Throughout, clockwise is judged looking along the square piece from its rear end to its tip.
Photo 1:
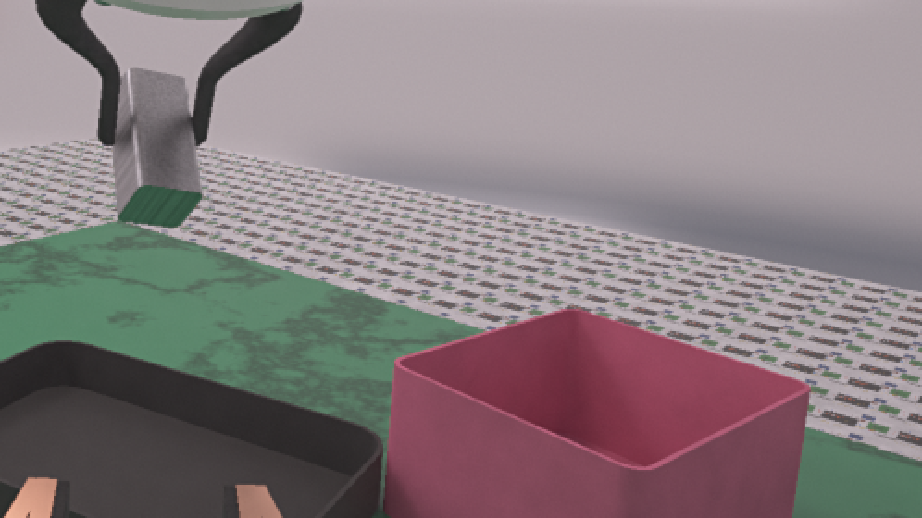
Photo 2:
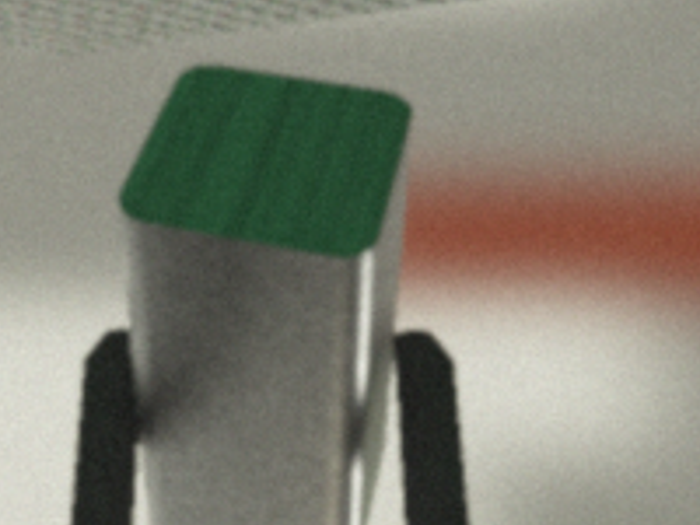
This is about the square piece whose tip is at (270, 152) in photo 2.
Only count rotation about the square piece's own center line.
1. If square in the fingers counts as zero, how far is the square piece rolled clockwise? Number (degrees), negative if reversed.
-14.4

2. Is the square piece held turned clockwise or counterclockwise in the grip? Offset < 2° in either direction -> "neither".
counterclockwise

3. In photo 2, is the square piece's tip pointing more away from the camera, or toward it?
toward
